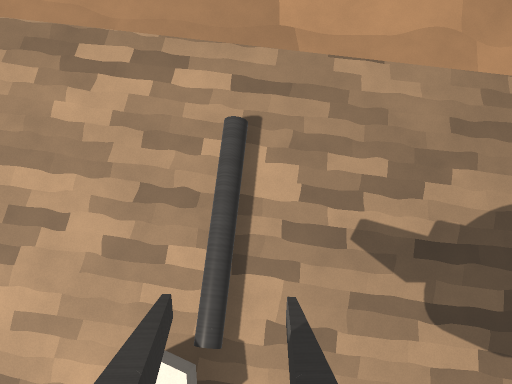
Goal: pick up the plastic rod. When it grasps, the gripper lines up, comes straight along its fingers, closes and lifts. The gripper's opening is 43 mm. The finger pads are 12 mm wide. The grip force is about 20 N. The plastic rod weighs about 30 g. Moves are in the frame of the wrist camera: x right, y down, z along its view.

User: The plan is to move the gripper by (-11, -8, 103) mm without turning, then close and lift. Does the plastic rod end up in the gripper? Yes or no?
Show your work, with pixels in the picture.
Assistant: Open fingertips: (188, 246) and (256, 247)
Their height above the table: 11 mm
Way in: clear.
The fingers overlap it by 12 mm from their tips.
Width at the pads: 16 mm
Once gripped, the pads press on it about 5° from head-on.
Weight: about 30 g
Center of mass: (223, 225)
The pads can hold that.
Answer: Yes

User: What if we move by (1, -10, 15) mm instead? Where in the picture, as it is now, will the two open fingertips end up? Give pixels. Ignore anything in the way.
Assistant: (182, 271) and (285, 273)

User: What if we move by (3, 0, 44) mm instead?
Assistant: (197, 279) and (286, 281)
